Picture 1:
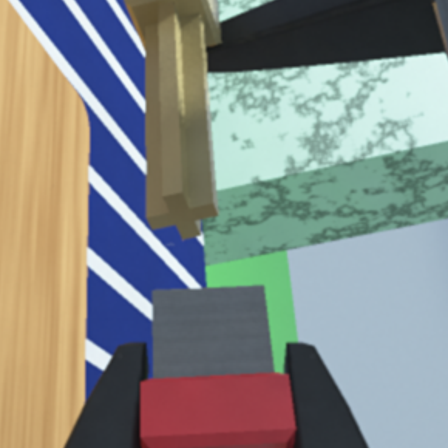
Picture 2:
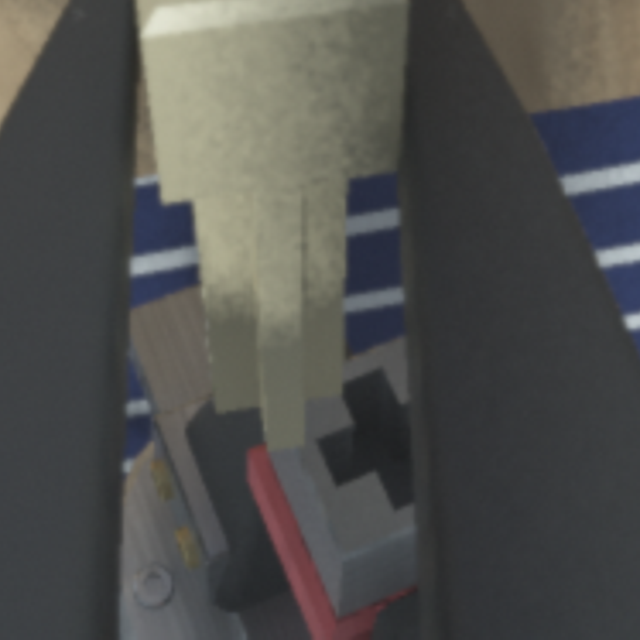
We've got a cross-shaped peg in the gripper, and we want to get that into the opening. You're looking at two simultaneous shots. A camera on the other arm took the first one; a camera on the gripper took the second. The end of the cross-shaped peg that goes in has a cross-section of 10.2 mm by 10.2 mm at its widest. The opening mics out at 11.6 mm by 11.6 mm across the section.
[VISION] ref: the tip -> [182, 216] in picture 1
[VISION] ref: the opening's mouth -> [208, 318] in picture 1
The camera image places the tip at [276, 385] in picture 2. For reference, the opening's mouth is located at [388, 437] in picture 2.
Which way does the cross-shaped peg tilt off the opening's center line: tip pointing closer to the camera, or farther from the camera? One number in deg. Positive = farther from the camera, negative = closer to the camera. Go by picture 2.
1

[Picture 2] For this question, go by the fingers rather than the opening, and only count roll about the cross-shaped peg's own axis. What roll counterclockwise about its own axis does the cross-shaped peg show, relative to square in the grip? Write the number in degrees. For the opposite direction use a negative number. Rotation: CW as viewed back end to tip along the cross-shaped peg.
8

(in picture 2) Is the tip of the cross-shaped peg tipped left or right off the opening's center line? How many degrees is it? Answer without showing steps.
right, 1°

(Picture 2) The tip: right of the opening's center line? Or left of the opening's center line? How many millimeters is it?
left, 9 mm

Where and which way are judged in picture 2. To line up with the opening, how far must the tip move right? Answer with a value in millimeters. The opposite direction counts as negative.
9

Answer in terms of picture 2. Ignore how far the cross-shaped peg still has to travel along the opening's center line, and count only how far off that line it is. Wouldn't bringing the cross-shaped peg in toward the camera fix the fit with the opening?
No

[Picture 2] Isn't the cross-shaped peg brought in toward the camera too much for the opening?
Yes

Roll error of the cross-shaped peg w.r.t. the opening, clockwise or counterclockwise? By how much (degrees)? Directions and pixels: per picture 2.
clockwise, 15°
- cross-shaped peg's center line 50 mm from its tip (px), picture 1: [173, 10]
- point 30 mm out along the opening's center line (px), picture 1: [199, 171]
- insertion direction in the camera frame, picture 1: [0.06, 0.73, -0.68]
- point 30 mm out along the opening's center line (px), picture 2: [405, 276]
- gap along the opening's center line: 12 mm
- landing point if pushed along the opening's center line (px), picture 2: [276, 443]
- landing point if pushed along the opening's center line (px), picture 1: [185, 281]
